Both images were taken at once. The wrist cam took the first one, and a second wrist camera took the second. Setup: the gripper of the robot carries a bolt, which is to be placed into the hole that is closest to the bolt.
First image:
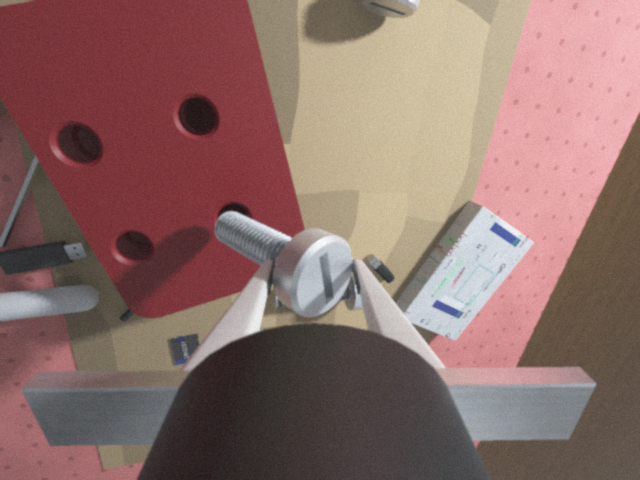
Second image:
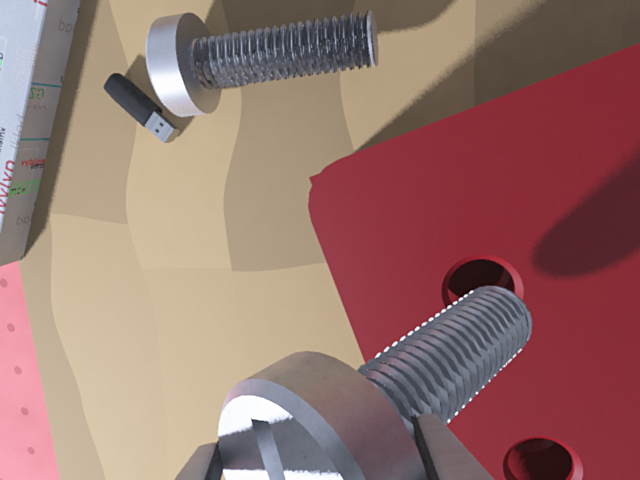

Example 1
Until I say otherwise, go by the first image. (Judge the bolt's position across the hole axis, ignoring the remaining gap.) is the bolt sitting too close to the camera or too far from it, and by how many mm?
too close to the camera, 1.7 mm
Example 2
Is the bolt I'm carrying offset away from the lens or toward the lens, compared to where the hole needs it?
It's offset toward the lens.
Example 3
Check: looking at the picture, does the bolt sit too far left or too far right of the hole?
Too far left
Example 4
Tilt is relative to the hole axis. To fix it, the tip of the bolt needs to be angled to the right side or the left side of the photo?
It needs to be angled to the right side.
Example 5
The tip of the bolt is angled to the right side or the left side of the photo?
It is angled to the left side.
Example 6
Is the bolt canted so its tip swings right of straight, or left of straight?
Left
